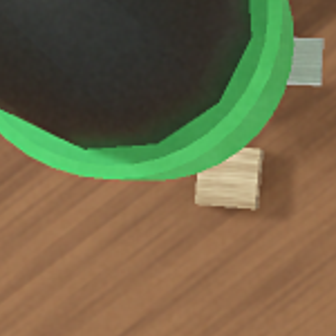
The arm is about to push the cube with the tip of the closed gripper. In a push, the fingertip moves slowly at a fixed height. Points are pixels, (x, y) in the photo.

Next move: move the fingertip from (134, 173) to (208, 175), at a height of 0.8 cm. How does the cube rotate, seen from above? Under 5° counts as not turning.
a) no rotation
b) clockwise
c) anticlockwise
a
